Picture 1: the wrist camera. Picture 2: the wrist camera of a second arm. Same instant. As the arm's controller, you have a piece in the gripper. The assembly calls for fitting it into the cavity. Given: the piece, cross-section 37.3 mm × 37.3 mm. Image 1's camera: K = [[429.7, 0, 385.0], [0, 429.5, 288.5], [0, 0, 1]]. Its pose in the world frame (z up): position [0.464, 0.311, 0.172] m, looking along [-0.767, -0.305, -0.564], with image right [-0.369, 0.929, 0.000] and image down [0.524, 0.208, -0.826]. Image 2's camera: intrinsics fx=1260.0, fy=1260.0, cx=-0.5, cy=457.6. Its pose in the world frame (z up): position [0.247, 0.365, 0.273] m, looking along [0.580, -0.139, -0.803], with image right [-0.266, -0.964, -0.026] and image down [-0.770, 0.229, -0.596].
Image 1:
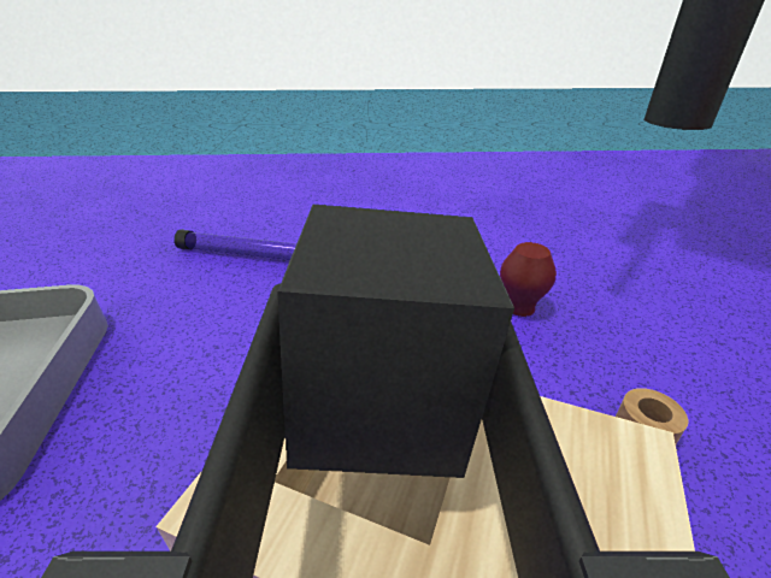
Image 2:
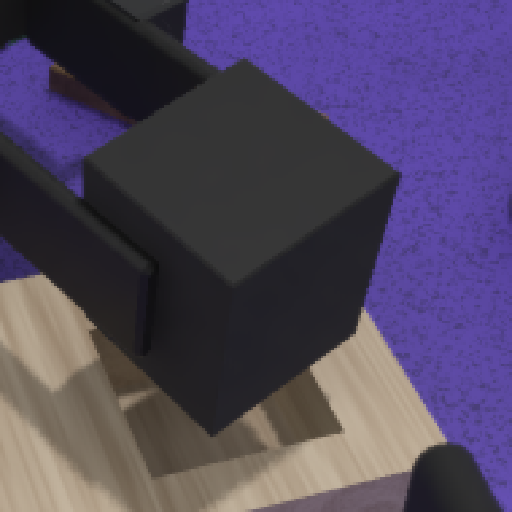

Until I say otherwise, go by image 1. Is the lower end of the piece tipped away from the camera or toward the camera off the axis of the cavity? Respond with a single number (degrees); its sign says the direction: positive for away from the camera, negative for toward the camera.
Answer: -3

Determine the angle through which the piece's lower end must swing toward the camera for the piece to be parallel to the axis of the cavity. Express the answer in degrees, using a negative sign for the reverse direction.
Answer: -3

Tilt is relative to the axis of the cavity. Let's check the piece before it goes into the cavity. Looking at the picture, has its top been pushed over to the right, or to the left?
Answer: Right

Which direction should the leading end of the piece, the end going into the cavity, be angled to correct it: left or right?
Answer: right

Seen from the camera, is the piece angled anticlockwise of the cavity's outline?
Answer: Yes

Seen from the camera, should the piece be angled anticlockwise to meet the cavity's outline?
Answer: No

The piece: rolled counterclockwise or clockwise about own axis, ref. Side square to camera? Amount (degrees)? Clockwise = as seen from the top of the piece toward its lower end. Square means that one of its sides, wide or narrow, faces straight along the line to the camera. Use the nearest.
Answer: 4° counterclockwise

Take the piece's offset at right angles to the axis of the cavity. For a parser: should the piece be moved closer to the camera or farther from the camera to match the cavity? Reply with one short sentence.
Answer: It should be moved farther from the camera.

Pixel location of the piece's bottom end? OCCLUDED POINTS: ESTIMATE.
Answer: (377, 407)

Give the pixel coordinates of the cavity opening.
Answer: (379, 441)

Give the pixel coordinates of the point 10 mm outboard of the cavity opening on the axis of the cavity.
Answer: (379, 417)

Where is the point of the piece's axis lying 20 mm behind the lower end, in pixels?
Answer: (384, 344)

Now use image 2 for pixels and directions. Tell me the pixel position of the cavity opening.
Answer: (211, 379)

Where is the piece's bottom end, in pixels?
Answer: (218, 326)

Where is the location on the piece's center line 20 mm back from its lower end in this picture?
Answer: (226, 259)

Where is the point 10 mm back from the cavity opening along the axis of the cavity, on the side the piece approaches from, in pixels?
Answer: (217, 347)

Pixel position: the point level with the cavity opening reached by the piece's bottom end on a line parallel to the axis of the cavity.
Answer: (209, 375)

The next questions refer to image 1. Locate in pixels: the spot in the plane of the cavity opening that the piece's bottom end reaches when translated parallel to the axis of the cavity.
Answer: (378, 445)

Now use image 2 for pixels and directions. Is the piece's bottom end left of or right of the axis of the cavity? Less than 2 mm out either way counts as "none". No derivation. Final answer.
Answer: none
